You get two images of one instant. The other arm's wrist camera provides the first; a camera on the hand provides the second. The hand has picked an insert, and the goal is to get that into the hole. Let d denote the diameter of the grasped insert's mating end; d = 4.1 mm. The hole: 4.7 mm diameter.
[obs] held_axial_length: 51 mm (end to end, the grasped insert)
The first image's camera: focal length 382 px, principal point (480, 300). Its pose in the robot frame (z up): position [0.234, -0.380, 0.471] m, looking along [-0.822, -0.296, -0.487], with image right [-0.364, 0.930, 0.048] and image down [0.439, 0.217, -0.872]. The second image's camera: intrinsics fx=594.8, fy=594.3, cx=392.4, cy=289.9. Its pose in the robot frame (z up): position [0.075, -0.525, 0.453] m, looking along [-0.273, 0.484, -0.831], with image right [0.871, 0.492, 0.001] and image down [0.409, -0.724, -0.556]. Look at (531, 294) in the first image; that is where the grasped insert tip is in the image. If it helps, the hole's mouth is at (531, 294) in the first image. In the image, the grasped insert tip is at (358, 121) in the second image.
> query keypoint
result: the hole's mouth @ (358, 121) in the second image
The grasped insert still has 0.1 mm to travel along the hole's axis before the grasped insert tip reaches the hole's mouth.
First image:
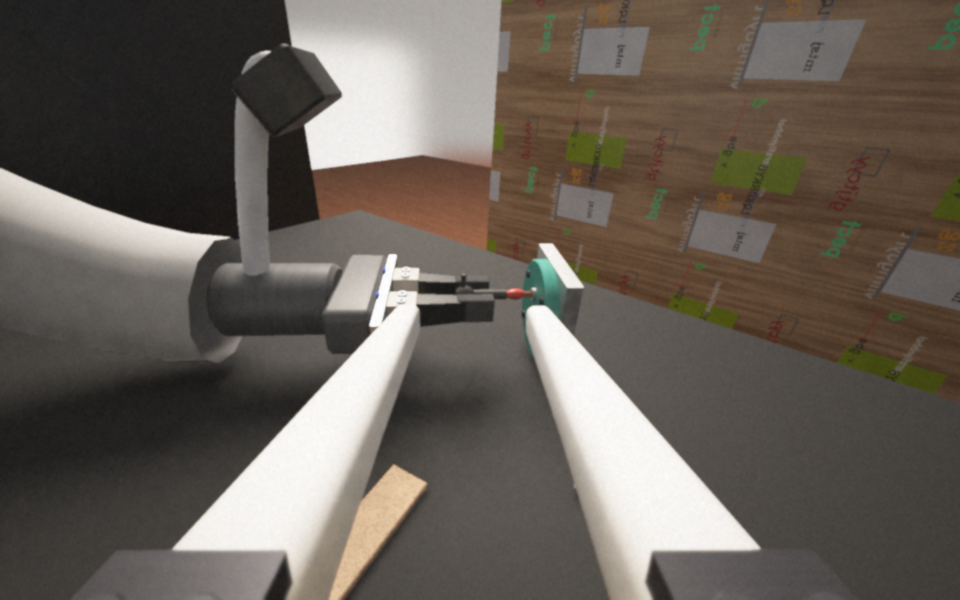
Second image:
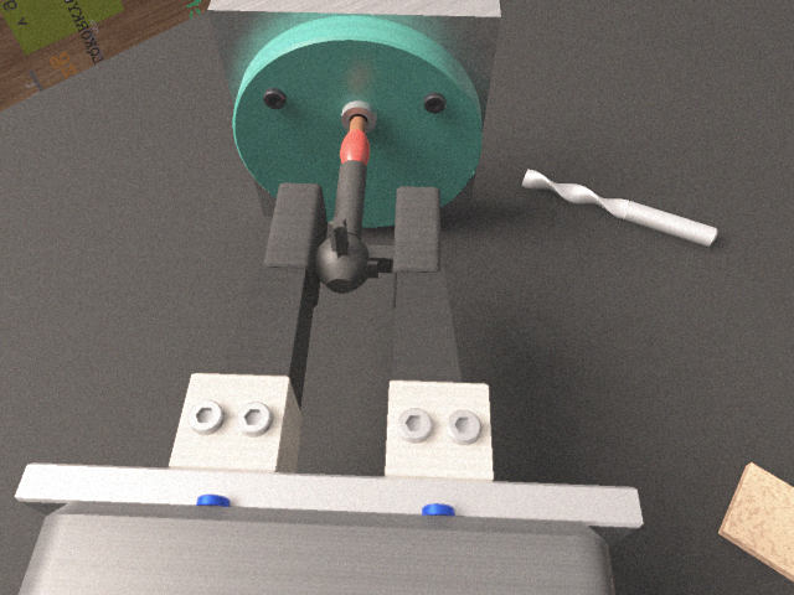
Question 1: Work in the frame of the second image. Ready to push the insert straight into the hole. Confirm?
Yes. It's lined up and straight, so slide it straight in.
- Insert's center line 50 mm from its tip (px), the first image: (457, 294)
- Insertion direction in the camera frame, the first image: [0.99, -0.01, 0.11]
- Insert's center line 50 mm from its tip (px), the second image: (341, 282)
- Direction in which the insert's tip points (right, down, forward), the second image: [0.04, -0.83, 0.56]
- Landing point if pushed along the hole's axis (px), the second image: (358, 121)
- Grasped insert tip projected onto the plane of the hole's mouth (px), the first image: (531, 294)
